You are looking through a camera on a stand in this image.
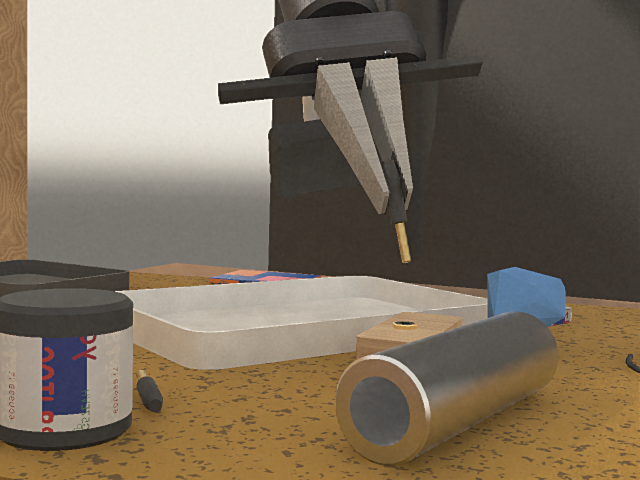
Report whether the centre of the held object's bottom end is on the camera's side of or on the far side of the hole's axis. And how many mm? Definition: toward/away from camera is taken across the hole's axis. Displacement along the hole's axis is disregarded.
Can't tell exactly from this view: somewhere between 6.0 mm to the camera's side and 4.0 mm to the far side. I'd look again from closer, or from another side.
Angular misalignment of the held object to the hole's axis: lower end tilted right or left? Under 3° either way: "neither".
Right
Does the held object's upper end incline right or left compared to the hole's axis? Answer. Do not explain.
Left
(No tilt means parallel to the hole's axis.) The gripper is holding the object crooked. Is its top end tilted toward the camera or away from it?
away
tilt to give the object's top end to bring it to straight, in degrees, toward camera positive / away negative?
+12°
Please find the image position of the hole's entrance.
(404, 323)
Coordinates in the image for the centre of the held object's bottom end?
(406, 262)
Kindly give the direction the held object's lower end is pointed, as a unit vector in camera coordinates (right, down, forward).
[0.17, 0.98, -0.14]
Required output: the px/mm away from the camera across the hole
0.4
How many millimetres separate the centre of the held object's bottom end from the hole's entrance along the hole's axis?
26.8 mm
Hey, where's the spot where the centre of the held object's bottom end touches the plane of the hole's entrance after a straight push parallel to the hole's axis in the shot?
(404, 323)
